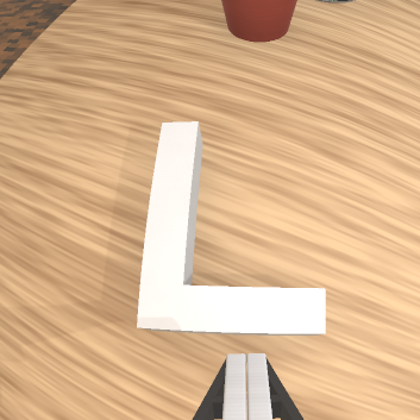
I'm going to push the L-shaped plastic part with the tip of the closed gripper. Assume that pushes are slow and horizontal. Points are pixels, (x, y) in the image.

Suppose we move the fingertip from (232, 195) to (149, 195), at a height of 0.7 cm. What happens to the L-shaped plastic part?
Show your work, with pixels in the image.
In the image, it goes mostly left.
The center of mass is at (200, 253).
The push's line passes above the center of mass.
Pushing left, above the center of mass, turns it counterclockwise.
Answer: It slides, and turns counterclockwise by about 25° (seen from above).
